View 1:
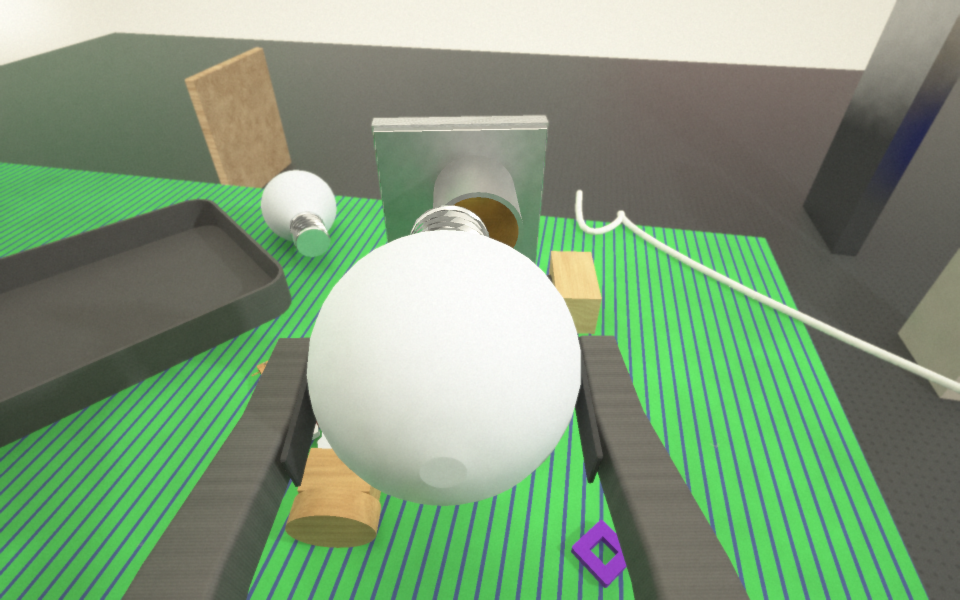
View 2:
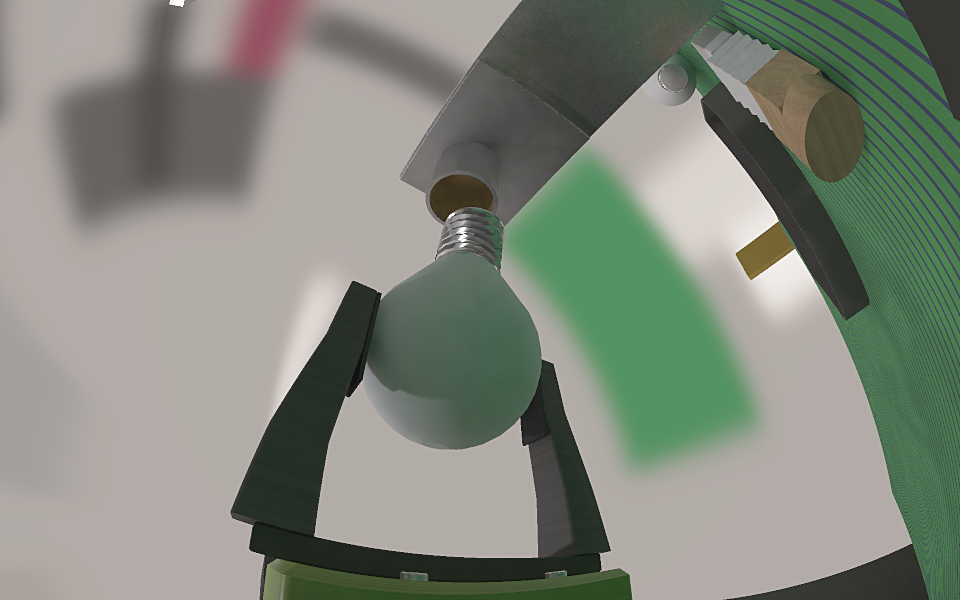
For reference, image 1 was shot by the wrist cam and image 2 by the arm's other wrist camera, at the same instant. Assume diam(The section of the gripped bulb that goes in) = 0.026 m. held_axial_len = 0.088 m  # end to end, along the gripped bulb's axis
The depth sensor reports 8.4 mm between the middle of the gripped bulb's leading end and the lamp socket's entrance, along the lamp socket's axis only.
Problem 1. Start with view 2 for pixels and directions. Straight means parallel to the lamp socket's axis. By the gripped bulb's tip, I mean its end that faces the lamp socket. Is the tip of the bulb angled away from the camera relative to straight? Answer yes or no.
no

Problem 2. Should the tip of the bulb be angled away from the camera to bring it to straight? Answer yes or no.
yes

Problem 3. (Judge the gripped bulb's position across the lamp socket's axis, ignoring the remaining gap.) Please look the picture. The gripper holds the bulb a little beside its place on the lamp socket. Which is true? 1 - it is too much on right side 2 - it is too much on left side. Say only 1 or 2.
1

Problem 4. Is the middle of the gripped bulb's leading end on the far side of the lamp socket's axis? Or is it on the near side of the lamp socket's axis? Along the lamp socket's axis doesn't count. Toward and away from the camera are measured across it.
far side

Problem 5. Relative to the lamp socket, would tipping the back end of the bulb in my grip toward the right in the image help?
Yes

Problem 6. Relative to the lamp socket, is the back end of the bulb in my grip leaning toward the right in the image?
No
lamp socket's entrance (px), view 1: [477, 233]
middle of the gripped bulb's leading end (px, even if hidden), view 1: [449, 241]
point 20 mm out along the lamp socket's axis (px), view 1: [481, 268]
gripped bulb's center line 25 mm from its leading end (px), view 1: [448, 281]
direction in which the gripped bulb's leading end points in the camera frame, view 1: [-0.04, -0.55, 0.84]
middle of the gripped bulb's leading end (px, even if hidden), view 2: [474, 228]
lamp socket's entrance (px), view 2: [461, 202]
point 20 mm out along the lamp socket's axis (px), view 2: [455, 231]
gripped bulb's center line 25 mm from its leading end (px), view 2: [465, 275]
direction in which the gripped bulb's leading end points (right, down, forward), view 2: [0.12, -0.81, 0.57]
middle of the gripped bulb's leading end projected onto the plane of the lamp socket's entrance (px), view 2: [476, 216]
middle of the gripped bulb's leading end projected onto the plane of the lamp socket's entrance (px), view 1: [449, 227]

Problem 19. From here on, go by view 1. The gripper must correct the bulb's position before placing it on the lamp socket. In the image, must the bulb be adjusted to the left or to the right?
To the right

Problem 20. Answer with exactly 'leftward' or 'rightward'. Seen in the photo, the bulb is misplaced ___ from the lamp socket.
leftward

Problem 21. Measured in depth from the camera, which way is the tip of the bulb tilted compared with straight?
Away from the camera

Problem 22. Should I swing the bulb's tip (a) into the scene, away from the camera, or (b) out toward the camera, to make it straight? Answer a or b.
b
